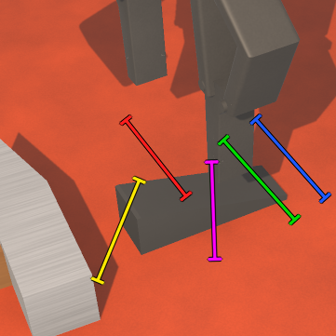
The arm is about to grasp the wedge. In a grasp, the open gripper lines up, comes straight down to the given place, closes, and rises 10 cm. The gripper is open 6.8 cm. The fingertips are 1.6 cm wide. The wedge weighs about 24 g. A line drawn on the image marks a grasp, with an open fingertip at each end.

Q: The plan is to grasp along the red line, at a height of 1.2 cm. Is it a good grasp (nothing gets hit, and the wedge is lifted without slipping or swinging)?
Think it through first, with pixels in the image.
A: Open fingertips: [125, 120] and [185, 196]
Way in: a finger hits the wedge at [171, 194].
Answer: No
